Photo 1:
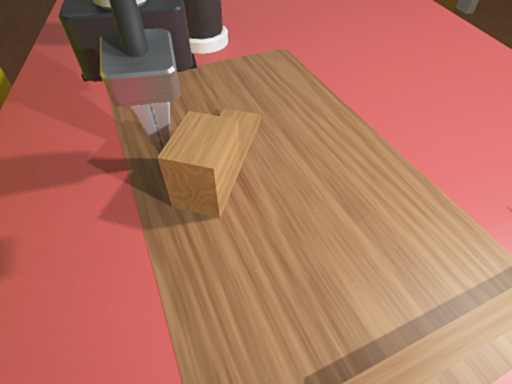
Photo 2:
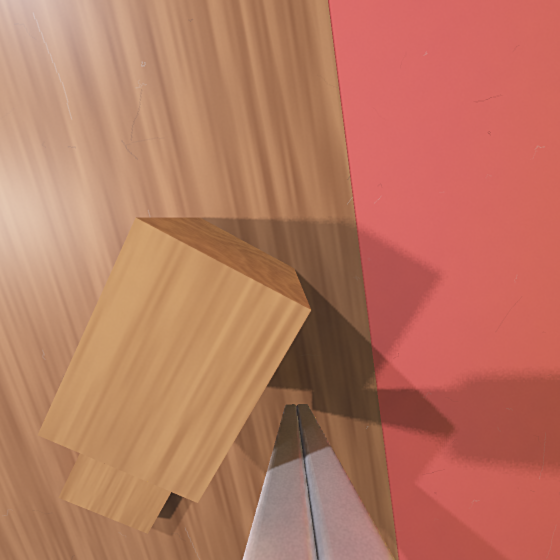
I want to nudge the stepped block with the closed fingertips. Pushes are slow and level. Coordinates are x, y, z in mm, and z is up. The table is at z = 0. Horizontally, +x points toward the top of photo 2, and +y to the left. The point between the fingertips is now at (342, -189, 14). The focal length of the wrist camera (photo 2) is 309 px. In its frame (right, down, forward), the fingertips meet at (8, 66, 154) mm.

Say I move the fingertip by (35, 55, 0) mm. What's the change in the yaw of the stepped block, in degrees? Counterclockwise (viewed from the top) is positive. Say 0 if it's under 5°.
-35

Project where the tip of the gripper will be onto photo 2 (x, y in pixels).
(180, 349)

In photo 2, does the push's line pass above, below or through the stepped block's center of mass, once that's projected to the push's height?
Below it

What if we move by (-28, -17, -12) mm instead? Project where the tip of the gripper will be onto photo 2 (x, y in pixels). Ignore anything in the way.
(324, 444)
